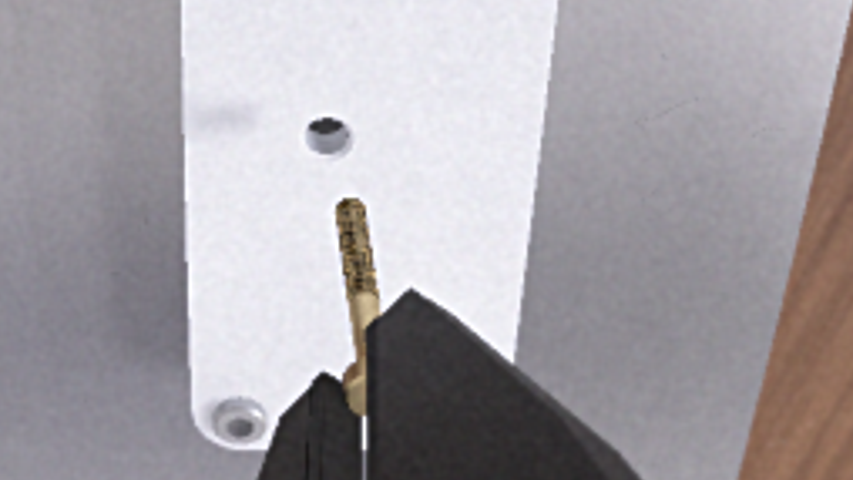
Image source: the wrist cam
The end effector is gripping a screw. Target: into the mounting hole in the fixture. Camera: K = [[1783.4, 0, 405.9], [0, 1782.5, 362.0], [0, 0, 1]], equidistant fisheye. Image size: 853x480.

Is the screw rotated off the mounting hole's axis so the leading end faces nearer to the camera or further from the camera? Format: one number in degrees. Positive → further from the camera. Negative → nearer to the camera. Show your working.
Leading end at (349, 208)
10 mm back along its center line: (360, 279)
If it were straight, that would be at (354, 275)
The difference has a component of 4.7 px further from the camera
At about 8.62 px/mm, that's 4.7 / 8.62 = 0.5 mm
Its back end leans asin(0.5 / 10) = 3° that way, so its leading end points nearer to the camera
Answer: -3

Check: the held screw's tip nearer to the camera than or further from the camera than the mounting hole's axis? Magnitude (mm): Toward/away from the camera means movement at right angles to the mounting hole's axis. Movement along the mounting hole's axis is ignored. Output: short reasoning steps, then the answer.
Leading end at (349, 208), mounting hole at (326, 139)
Gap along the axis ≈ 15.2 mm
Pushed straight in, it lands at (344, 118)
Its miss has a component of 20.4 px nearer to the camera
Scale that way ≈ 8.12 px/mm
Offset = 20.4 / 8.12 = 2.5 mm
Answer: 2.5 mm nearer

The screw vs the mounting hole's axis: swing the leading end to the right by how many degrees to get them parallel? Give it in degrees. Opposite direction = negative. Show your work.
Leading end at (349, 208)
10 mm back along its center line: (360, 279)
If it were straight, that would be at (354, 275)
The difference has a component of 6.1 px to the right
At about 11.14 px/mm, that's 6.1 / 11.14 = 0.5 mm
Its back end leans asin(0.5 / 10) = 3° that way, so its leading end points to the left
Answer: +3
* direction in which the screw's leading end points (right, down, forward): [-0.12, -0.70, 0.70]
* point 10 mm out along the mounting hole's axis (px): (329, 198)
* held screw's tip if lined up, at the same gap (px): (330, 230)
